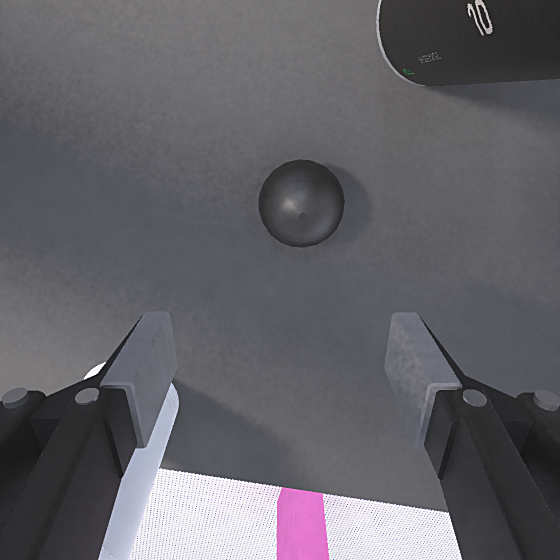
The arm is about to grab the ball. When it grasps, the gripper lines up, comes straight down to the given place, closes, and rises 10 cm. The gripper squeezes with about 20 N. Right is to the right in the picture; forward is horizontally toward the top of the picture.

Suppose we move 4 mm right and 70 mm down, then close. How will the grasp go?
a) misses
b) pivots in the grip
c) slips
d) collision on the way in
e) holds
c

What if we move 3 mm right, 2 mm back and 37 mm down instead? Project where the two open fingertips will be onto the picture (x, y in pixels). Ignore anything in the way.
[206, 290] and [371, 291]

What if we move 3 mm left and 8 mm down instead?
[171, 326] and [373, 327]
